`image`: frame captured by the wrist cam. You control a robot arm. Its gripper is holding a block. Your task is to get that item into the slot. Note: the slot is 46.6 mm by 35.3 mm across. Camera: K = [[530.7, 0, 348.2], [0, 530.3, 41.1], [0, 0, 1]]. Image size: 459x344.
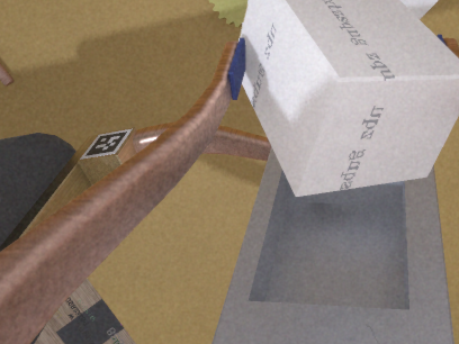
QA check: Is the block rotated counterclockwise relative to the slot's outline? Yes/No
Yes
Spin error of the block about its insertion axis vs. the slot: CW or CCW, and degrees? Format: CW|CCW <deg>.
CCW 31
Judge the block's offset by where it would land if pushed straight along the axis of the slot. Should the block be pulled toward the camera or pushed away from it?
pulled
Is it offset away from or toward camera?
Away
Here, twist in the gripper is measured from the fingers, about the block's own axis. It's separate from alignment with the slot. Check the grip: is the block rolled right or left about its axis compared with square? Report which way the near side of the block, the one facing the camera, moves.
Right
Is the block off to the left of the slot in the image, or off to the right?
It's off to the left.
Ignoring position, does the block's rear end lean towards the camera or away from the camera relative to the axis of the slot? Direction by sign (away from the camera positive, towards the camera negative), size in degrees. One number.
-2
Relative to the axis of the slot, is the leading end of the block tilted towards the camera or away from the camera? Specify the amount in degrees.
Away, 2°
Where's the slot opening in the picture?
(337, 223)
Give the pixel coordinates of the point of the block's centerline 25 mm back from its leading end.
(356, 27)
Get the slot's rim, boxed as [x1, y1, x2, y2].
[248, 160, 409, 309]
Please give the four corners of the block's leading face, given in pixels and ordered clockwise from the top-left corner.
(234, 67), (342, 66), (423, 177), (296, 196)
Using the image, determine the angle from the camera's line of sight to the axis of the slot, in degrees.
43°
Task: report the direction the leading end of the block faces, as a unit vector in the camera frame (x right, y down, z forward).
[-0.30, 0.84, 0.46]
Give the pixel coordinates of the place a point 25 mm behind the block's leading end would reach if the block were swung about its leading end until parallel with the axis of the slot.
(320, 22)
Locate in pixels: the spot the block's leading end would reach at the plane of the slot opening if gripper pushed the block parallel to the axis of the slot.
(327, 217)
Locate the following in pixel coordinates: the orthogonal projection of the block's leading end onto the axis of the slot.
(335, 124)
